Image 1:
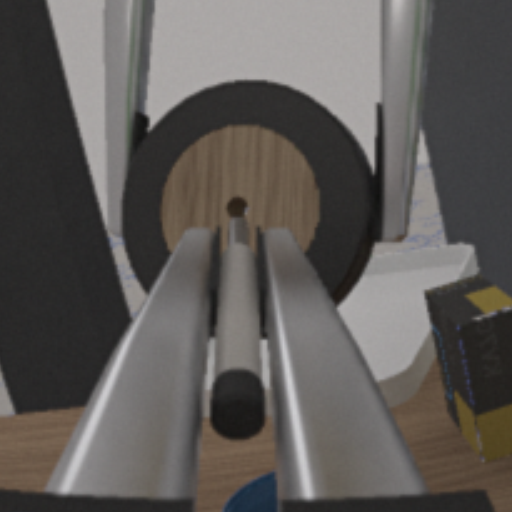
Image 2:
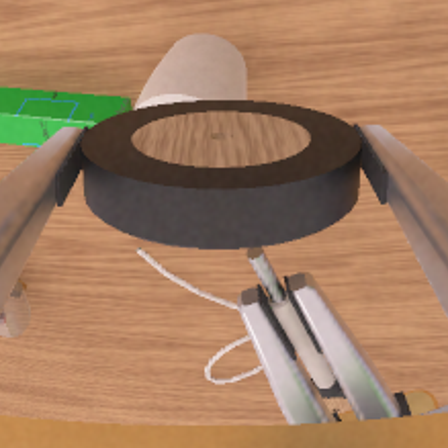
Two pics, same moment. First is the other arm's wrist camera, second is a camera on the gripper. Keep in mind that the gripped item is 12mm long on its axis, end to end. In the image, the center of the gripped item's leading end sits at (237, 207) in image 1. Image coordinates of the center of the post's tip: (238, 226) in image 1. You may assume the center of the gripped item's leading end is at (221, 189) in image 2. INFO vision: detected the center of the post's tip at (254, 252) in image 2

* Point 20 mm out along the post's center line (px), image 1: (238, 199)
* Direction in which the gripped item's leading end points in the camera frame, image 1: [-0.36, -0.25, -0.90]
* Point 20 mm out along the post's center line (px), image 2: (225, 197)
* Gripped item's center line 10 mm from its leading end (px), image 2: (221, 145)
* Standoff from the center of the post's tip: 20.8 mm
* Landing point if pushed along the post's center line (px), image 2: (252, 246)
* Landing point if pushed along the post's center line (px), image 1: (236, 236)
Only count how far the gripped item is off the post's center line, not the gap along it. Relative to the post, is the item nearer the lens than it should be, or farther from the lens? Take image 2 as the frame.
Farther
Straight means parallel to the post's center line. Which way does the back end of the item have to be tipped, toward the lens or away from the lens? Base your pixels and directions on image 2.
Toward the lens
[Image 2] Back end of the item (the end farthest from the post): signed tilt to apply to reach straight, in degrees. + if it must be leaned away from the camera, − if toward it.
-17°
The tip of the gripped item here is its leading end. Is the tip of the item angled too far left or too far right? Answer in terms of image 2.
Too far left
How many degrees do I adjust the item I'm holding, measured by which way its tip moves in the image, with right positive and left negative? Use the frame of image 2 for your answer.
25°
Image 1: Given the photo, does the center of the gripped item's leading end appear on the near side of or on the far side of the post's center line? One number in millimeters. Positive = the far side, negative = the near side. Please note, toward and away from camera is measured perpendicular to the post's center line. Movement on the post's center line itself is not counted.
2.1
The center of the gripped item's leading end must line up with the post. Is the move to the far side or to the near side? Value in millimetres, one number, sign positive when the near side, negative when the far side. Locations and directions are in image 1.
2.1
